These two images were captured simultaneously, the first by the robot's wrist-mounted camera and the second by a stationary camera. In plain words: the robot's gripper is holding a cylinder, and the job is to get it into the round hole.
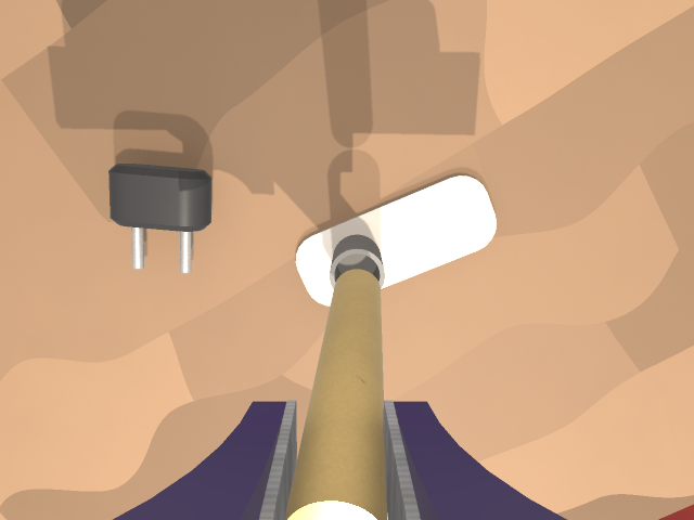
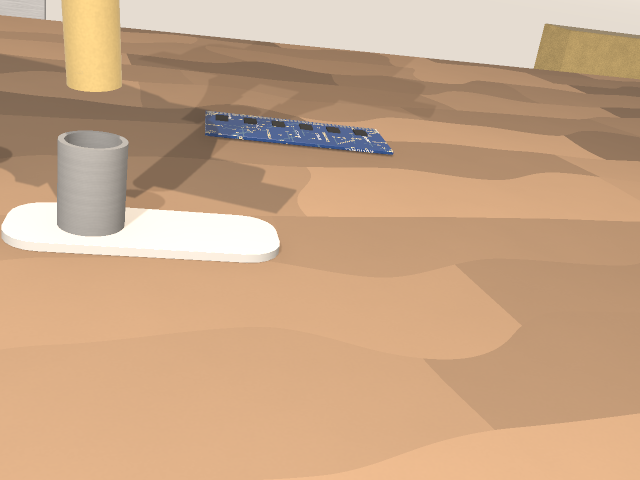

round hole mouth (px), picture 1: (357, 275)
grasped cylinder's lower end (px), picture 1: (357, 290)
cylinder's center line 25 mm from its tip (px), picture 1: (354, 325)
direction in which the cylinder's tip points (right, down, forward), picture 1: [0.06, -0.32, 0.95]
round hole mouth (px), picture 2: (93, 140)
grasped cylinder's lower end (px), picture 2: (94, 84)
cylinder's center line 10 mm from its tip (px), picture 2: (92, 48)
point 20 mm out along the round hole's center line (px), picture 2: (95, 71)
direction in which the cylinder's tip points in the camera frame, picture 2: [-0.09, 0.89, 0.45]
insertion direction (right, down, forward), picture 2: [-0.14, 0.92, 0.38]
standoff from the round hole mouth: 16 mm
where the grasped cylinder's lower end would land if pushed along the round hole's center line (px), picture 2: (93, 140)
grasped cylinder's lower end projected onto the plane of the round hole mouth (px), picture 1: (357, 276)
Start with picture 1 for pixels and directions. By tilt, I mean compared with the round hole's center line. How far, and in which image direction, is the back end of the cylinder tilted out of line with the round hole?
2° to the left
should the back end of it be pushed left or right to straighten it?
right
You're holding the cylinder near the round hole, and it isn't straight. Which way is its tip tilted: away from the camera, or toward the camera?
toward
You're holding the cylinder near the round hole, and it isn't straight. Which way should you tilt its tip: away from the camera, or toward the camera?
away
